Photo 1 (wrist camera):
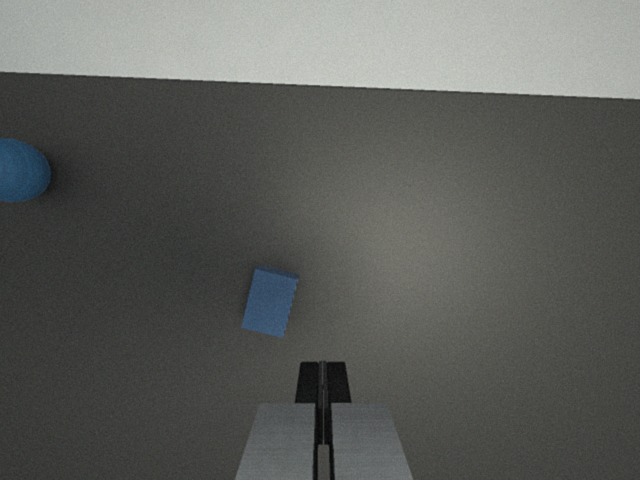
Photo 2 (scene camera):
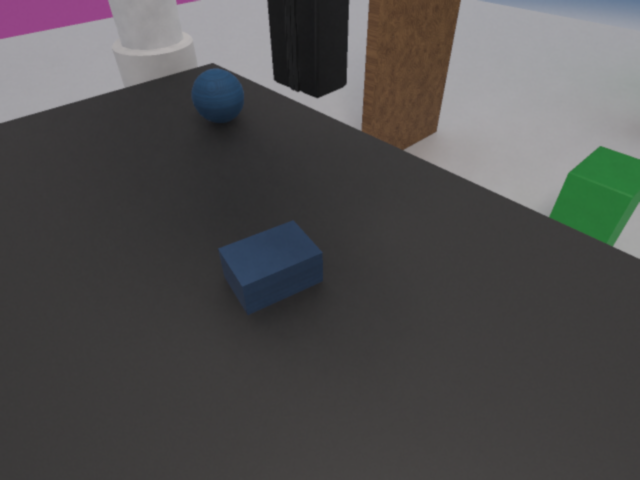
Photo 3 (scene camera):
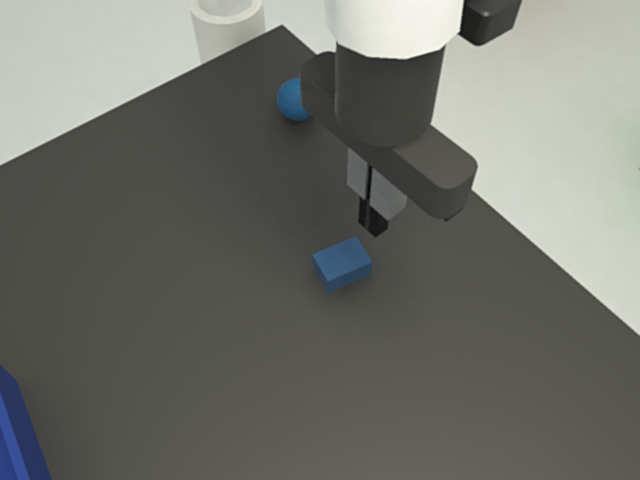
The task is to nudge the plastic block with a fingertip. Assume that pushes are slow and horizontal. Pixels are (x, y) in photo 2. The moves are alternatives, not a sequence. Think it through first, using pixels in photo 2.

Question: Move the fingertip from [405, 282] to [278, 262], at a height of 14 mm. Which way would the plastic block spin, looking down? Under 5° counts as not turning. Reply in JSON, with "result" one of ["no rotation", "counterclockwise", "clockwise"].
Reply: Center of mass: [271, 265]
The line of the push goes through the center of mass.
The fingertip meets that side 46° from head-on, so it slides along it, and the force ends up right of the center of mass.
That turns it counterclockwise.
Answer: {"result": "counterclockwise"}

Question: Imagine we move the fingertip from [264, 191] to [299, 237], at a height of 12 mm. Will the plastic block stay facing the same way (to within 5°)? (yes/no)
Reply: Center of mass: [271, 265]
Looking along the push, its line passes 22 mm left of the center of mass.
Pushing on the left turns it clockwise.
Answer: no

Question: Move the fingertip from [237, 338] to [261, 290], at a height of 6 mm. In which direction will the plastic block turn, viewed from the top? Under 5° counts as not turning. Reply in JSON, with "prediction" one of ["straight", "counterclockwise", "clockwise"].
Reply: Center of mass: [271, 265]
Looking along the push, its line passes 1 mm left of the center of mass.
The fingertip meets that side 43° from head-on, so it slides along it, and the force ends up left of the center of mass.
That turns it clockwise.
Answer: {"prediction": "clockwise"}
